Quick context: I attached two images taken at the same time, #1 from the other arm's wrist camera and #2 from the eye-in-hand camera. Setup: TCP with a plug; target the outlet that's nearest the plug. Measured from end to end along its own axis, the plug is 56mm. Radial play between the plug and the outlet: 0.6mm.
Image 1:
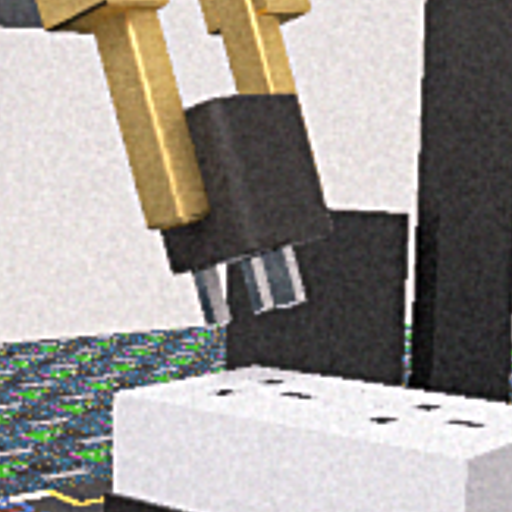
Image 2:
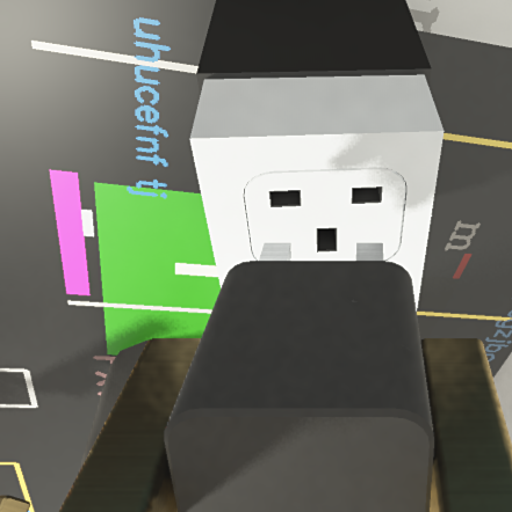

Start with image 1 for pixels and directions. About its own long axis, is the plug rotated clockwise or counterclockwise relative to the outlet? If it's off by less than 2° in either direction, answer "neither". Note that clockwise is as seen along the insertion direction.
neither
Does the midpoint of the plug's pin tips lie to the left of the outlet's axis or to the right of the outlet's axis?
Left
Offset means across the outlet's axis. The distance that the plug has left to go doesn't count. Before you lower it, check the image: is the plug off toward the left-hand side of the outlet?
Yes
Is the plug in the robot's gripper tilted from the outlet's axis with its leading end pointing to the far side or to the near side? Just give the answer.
Near side
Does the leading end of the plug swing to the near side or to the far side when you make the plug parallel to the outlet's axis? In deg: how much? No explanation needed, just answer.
Far side, 5°
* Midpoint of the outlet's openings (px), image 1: (275, 391)
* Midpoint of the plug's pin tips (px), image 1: (269, 310)
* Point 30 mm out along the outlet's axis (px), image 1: (278, 284)
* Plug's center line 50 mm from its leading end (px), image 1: (221, 134)
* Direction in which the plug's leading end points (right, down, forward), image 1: [0.26, 0.96, 0.04]
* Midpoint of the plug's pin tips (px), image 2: (324, 281)
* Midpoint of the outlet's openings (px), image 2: (326, 221)
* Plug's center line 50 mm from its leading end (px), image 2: (305, 458)
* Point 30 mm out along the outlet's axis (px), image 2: (332, 310)
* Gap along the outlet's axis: 22.7 mm
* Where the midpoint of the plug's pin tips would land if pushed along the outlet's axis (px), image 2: (321, 217)
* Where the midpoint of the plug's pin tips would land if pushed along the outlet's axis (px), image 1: (267, 391)
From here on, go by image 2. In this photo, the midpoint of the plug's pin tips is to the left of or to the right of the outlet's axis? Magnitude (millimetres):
Left, 1.4 mm
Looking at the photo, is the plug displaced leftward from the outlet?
Yes
